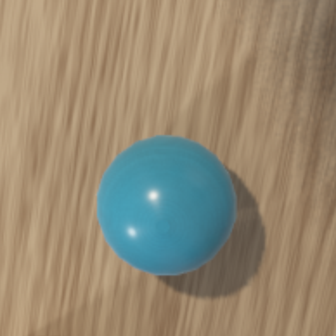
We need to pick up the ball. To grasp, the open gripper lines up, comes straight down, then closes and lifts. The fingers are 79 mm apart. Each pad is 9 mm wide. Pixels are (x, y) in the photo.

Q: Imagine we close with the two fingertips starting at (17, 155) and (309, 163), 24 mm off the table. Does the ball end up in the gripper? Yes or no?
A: No
